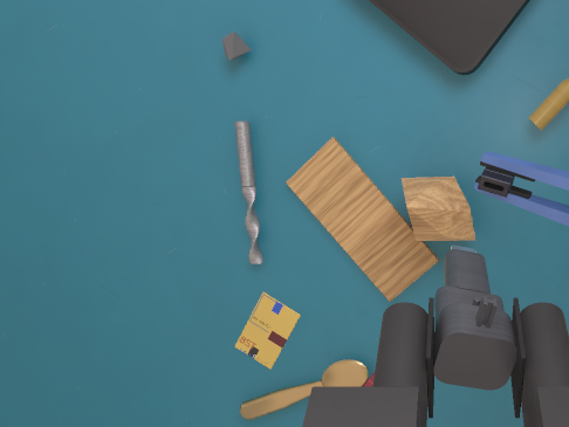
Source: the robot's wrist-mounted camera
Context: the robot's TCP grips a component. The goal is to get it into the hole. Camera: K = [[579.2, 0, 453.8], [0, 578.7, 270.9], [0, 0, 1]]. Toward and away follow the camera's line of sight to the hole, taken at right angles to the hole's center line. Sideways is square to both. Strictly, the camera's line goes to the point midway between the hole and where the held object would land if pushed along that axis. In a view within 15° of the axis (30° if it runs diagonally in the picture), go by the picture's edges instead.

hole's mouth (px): (493, 186)
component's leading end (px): (463, 248)
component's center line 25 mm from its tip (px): (467, 290)
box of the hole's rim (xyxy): [483, 181, 504, 191]
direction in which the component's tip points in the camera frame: [-0.04, -0.52, 0.85]
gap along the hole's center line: 62.6 mm
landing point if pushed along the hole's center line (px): (492, 193)
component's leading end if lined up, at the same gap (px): (464, 239)
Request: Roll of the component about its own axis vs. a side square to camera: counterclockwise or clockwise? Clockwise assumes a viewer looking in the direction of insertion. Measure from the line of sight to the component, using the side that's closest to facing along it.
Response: clockwise
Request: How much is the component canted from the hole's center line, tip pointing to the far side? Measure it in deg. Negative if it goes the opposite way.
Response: 0.0
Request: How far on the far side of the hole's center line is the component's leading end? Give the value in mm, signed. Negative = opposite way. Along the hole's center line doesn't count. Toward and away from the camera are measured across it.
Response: 3.2
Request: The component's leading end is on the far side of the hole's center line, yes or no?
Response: yes
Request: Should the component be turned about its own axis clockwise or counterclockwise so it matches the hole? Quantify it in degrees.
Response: counterclockwise, 1.3°
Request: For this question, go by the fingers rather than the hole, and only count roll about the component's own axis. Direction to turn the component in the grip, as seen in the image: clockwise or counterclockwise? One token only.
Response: counterclockwise
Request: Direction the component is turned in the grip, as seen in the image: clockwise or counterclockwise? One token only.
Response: clockwise
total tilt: 16.1°
